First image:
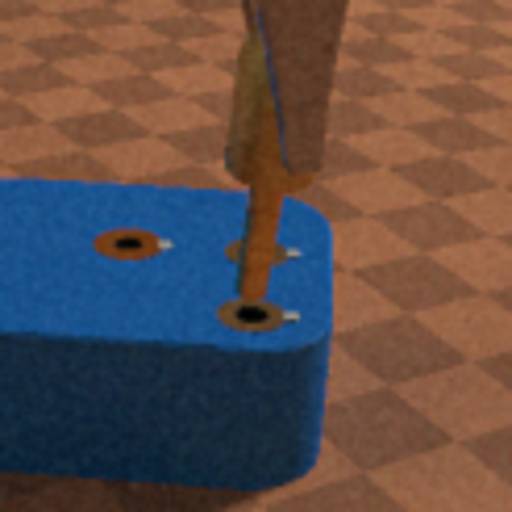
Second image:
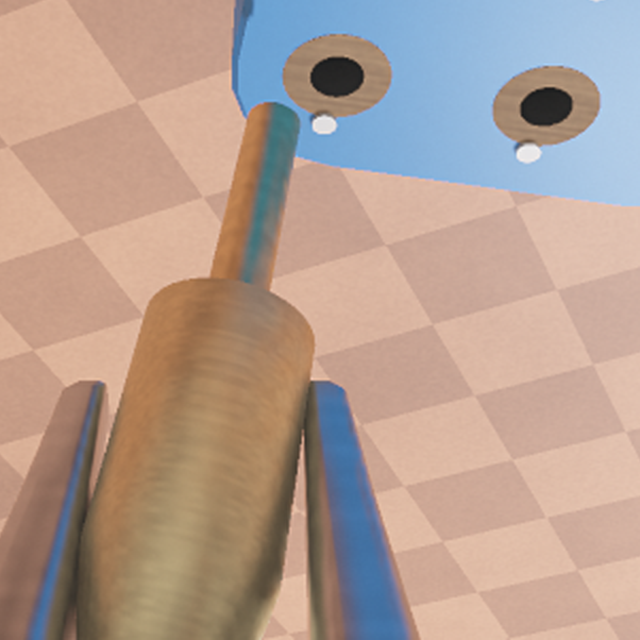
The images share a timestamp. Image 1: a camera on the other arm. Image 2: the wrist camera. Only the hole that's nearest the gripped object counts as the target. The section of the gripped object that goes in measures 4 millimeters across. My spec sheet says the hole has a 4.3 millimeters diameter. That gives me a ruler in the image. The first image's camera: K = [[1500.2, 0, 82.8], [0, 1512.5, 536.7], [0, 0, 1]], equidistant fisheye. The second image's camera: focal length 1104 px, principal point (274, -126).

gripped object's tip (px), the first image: (250, 293)
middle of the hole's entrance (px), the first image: (251, 315)
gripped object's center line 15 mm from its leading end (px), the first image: (267, 189)
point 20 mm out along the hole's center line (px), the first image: (261, 167)
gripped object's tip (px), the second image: (275, 115)
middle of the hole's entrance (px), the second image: (337, 76)
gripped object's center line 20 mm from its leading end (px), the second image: (223, 362)
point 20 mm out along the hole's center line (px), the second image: (351, 288)
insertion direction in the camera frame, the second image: [0.00, -0.52, 0.85]
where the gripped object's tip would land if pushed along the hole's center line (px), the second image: (275, 64)
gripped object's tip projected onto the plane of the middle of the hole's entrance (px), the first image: (247, 335)
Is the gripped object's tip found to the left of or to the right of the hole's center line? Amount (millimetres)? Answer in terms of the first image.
0.4 mm left
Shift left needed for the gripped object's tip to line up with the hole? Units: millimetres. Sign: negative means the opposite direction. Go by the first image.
-0.4
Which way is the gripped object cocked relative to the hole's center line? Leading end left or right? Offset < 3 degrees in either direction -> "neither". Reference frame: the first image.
left
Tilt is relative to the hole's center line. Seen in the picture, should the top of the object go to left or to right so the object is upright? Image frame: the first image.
left
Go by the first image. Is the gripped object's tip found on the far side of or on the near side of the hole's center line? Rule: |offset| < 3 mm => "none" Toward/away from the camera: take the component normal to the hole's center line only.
near side
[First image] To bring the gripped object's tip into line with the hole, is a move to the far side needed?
yes
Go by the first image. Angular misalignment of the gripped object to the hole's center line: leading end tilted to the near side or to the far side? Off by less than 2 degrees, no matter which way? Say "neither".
far side
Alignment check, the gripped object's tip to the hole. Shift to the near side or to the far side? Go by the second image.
far side
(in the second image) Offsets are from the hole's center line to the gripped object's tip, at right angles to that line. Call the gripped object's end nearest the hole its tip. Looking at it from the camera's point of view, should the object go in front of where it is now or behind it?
behind
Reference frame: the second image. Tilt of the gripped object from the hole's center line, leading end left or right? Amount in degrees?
9 degrees right
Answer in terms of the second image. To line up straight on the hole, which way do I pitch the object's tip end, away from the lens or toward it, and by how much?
Away from the lens, 3°
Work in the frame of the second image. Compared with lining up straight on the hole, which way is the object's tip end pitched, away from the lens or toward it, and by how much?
Toward the lens, 3°
